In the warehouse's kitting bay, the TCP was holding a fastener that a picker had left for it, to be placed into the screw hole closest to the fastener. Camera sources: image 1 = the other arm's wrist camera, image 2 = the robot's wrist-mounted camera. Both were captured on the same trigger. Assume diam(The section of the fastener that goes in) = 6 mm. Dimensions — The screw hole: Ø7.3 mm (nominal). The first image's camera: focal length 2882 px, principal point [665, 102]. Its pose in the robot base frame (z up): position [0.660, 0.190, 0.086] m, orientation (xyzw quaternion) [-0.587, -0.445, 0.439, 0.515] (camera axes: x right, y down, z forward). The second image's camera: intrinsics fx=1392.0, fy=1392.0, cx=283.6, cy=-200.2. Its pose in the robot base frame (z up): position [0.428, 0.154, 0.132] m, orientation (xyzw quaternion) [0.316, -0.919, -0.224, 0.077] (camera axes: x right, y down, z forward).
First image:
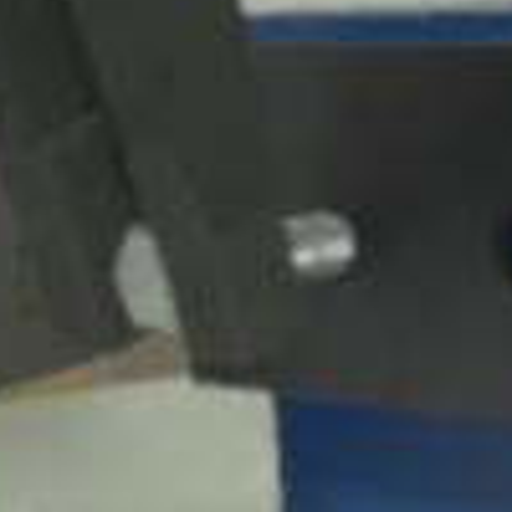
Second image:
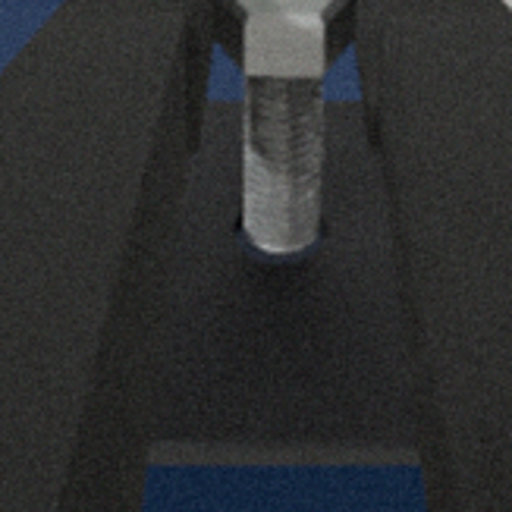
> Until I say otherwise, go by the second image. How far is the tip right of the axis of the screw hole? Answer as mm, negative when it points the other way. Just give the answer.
0.2
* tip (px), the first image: [332, 242]
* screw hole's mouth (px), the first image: [335, 242]
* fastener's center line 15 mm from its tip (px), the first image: [217, 265]
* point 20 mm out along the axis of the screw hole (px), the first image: [180, 272]
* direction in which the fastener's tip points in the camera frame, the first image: [0.64, -0.11, 0.76]
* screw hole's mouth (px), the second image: [279, 228]
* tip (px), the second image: [282, 227]
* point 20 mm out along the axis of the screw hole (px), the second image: [278, 23]
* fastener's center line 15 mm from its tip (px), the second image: [283, 75]
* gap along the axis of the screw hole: 0.2 mm
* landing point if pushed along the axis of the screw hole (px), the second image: [282, 228]
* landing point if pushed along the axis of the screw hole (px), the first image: [334, 242]
